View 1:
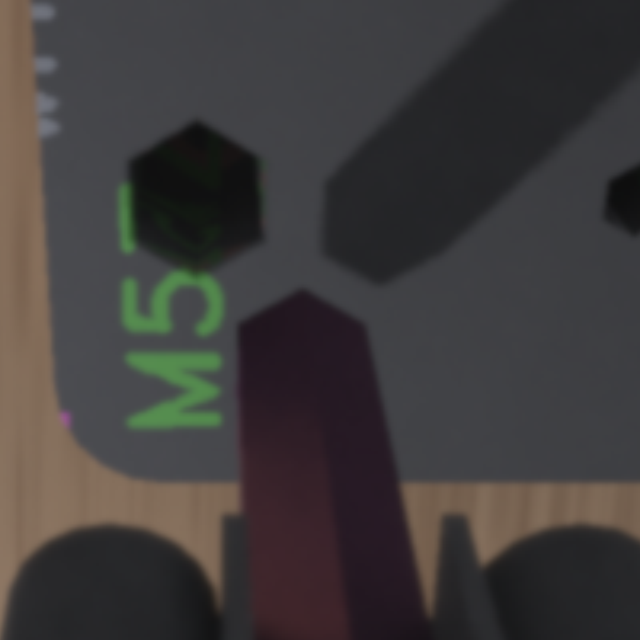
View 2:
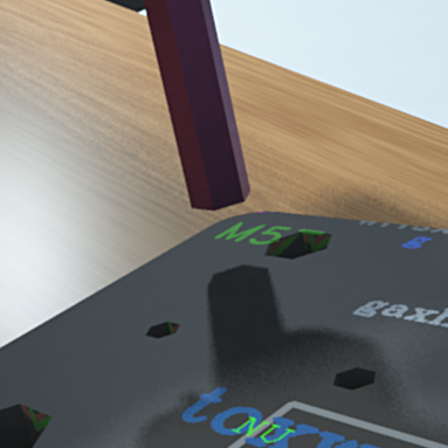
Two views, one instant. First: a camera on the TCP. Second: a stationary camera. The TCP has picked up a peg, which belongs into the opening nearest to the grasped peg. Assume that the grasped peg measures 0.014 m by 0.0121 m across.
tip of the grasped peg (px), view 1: x=300, y=359
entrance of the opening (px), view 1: x=197, y=200
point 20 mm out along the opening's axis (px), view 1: x=197, y=270
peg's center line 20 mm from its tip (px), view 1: x=310, y=449
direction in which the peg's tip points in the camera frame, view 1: [0.01, -0.57, 0.82]
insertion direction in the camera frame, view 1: [0.00, -0.58, 0.82]
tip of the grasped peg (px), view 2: x=221, y=199
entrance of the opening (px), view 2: x=298, y=244
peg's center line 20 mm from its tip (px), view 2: x=202, y=115
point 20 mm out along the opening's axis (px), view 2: x=280, y=162
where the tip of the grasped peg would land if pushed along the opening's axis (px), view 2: x=234, y=256
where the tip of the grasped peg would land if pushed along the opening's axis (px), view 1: x=292, y=304
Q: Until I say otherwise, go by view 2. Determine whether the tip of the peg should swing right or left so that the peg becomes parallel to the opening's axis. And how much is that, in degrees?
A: 0°
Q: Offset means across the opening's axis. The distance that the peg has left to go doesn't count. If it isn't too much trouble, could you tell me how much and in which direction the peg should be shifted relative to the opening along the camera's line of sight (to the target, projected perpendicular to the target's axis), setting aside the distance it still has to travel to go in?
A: 0.6 mm toward the camera
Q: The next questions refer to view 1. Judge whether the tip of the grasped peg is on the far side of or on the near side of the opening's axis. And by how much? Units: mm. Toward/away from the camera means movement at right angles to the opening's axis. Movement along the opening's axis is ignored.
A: far side, 11.4 mm
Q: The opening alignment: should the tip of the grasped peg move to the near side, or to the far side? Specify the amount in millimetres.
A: near side, 11.4 mm
